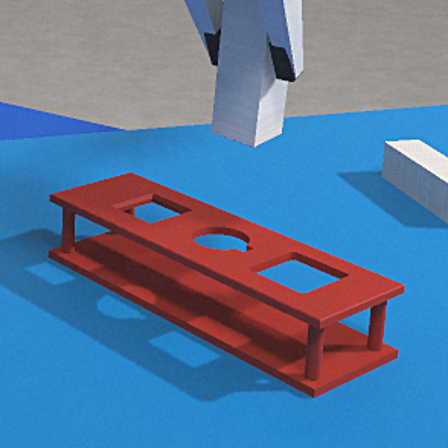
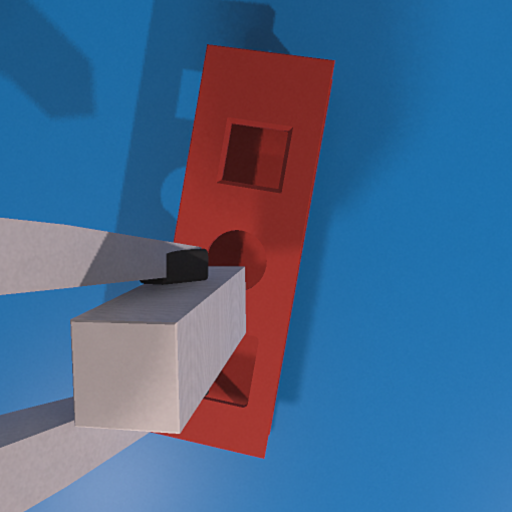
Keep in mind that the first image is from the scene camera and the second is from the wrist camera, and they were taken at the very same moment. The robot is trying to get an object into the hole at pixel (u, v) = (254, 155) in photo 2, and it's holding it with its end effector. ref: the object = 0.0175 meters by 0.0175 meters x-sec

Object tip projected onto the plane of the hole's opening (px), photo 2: [233, 285]
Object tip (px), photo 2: [213, 298]
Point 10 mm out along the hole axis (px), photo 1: [152, 183]
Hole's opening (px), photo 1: [151, 207]
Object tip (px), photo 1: [246, 133]
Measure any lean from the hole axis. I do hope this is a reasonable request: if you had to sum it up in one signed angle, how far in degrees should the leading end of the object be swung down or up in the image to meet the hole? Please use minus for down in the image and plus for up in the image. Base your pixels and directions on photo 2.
-5°
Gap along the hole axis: 42 mm
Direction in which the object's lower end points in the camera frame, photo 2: [0.20, -0.09, 0.98]
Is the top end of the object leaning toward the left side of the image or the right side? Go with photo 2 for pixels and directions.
Left side
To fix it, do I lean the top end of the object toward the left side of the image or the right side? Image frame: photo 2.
Right side
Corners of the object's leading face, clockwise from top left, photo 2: [180, 266], [245, 266], [246, 332], [182, 330]
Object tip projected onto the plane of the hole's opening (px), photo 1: [239, 244]
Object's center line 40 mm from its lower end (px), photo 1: [258, 23]
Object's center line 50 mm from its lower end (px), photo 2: [155, 349]
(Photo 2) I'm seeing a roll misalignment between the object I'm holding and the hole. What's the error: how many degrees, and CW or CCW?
10° CCW
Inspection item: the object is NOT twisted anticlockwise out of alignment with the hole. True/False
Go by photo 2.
False
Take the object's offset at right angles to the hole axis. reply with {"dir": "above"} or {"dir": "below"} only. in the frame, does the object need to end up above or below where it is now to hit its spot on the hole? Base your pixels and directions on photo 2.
{"dir": "above"}
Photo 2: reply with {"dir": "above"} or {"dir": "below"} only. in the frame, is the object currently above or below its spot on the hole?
{"dir": "below"}
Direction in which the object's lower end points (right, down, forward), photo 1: [-0.04, 0.94, 0.34]
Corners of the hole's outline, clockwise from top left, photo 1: [115, 205], [152, 194], [188, 209], [150, 221]
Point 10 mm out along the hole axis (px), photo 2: [251, 150]
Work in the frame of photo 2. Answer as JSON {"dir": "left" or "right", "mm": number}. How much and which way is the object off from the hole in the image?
{"dir": "left", "mm": 7}
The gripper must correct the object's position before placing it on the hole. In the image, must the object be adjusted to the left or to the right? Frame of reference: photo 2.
To the right
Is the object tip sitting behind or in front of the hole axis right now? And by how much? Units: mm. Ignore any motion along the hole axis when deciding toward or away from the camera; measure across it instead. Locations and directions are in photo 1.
In front, 30 mm
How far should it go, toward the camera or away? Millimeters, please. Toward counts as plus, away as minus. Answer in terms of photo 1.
-30 mm
